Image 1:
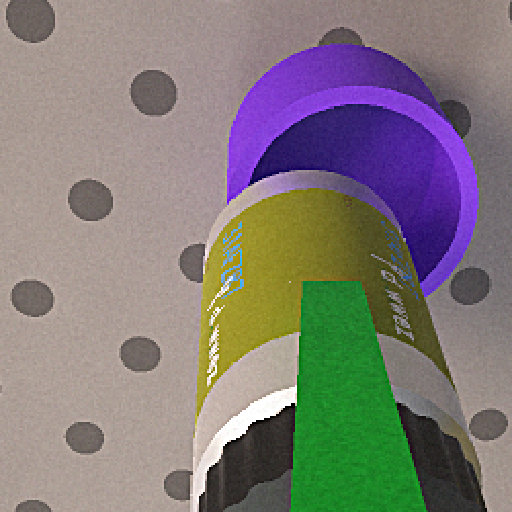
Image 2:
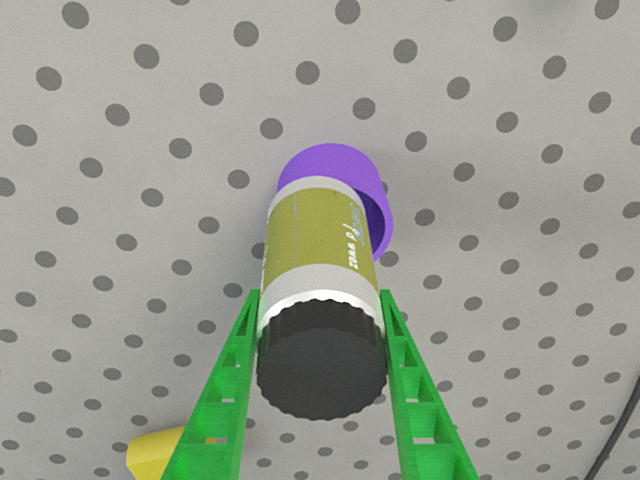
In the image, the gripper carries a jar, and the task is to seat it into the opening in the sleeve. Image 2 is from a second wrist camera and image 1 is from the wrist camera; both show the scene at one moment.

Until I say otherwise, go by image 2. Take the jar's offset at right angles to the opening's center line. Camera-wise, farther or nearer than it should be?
Nearer

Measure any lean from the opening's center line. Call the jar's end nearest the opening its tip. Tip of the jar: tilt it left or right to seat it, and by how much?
Left by 2°

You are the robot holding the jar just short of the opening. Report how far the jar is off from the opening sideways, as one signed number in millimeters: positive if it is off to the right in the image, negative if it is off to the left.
-6.7 mm

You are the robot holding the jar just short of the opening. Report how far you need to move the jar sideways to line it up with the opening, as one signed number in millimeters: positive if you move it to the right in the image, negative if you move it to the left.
+6.7 mm

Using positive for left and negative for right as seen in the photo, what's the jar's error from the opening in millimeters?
+6.7 mm
